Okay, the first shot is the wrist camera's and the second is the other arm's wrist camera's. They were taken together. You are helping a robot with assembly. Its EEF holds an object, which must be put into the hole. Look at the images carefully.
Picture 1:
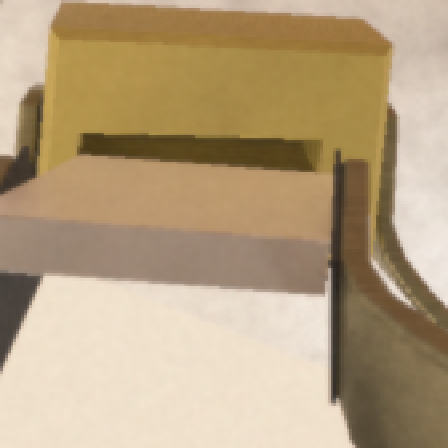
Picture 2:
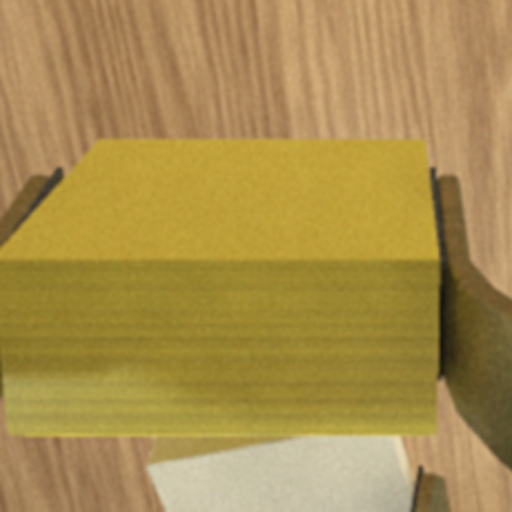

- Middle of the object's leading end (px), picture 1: (207, 184)
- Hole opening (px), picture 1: (202, 155)
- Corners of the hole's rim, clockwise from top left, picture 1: (78, 132), (321, 140), (318, 177), (75, 172)
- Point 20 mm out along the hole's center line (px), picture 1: (211, 207)
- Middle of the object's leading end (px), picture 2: (267, 427)
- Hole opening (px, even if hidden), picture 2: (265, 350)
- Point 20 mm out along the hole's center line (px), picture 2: (269, 479)
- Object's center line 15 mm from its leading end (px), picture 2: (296, 504)
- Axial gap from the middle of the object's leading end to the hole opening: 11.8 mm
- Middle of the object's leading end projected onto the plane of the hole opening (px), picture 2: (265, 349)
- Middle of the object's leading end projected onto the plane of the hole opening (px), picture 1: (202, 155)

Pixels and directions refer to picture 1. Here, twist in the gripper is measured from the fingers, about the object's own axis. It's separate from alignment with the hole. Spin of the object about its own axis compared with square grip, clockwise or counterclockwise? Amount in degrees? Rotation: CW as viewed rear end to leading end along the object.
Clockwise, 3.7 degrees

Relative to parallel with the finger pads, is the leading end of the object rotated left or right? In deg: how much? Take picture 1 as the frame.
Right, 0.1 degrees

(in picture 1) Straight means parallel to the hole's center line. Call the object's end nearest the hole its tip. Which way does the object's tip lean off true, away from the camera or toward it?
Away

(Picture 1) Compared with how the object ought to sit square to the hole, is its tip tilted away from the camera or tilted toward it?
Away from the camera

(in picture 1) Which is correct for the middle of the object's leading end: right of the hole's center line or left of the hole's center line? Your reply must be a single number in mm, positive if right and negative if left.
0.0

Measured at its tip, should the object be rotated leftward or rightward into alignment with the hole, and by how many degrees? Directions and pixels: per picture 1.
Leftward, 10.0°

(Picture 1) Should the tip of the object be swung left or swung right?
It should be swung left.
